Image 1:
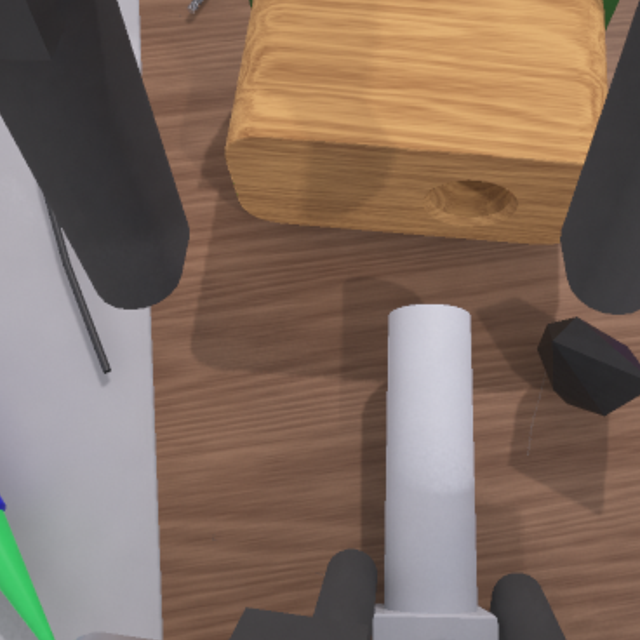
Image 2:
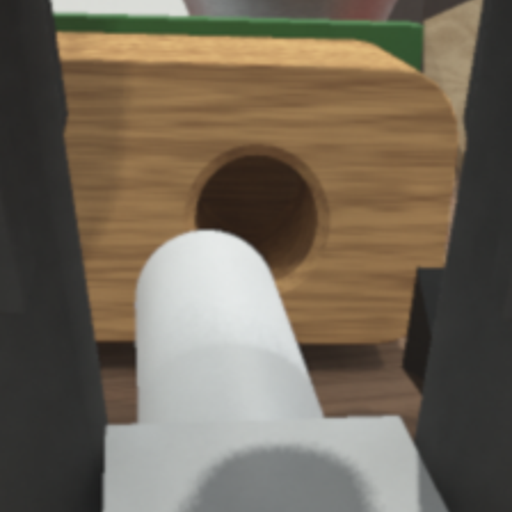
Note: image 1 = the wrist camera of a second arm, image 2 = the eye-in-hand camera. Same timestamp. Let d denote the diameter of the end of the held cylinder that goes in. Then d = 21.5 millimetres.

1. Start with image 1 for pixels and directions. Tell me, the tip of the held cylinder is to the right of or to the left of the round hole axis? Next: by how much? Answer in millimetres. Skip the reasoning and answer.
left, 9.5 mm
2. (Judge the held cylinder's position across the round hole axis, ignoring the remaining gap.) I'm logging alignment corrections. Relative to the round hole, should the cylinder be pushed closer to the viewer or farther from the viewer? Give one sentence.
It should be pushed closer to the viewer.
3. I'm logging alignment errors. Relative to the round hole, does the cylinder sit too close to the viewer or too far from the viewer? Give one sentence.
It sits too far from the viewer.
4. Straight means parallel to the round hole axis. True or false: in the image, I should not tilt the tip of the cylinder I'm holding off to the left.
True
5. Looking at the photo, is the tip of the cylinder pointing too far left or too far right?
It's pointing too far left.
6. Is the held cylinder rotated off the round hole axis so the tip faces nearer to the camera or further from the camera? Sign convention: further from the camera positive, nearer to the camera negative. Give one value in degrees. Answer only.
-3
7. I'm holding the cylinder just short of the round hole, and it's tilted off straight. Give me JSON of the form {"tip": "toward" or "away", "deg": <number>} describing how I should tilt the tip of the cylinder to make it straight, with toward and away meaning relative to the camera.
{"tip": "away", "deg": 3}
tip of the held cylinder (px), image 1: [429, 316]
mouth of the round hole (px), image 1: [469, 204]
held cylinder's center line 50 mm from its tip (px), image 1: [430, 515]
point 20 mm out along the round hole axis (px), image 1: [467, 271]
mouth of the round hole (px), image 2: [256, 224]
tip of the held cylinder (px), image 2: [206, 303]
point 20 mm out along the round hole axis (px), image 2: [262, 252]
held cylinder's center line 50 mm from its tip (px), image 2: [234, 450]
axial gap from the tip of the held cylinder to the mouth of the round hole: 31.7 mm
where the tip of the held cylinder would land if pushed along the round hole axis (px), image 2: [205, 252]
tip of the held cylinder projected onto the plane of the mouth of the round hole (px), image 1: [435, 210]
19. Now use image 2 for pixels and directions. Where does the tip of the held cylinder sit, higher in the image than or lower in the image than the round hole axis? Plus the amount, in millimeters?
lower, 4.6 mm
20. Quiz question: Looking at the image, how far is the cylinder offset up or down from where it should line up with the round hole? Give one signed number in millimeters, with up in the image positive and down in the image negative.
-4.6 mm
